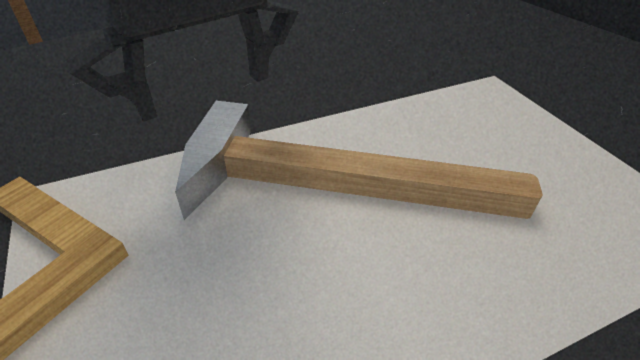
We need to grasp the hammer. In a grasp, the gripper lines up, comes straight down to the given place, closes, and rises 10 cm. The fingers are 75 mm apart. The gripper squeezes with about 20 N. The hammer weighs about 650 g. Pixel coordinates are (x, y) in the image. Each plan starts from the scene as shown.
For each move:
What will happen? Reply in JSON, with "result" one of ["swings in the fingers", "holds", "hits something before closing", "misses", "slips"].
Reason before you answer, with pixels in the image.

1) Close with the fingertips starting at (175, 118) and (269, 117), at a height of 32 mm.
Way in: clear.
Between the pads: nothing. They close 3 mm short of it.
Answer: {"result": "misses"}

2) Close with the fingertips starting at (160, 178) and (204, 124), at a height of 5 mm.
Way in: clear.
Between the pads: nothing. They close 7 mm to the side of it.
Answer: {"result": "misses"}
